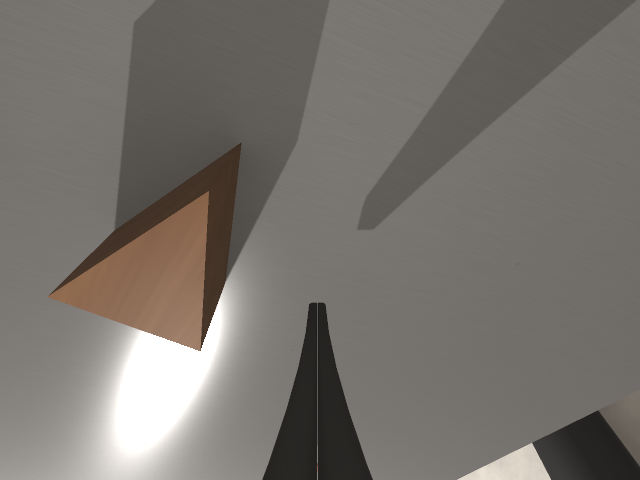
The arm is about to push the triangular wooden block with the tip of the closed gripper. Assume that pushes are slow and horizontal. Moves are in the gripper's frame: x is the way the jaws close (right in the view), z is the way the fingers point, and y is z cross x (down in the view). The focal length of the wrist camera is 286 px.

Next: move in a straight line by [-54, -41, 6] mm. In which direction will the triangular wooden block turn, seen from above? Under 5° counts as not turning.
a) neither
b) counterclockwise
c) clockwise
b

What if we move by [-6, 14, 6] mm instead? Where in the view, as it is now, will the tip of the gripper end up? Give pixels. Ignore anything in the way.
[304, 315]

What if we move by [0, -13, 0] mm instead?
[317, 291]

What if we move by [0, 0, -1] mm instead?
[317, 311]
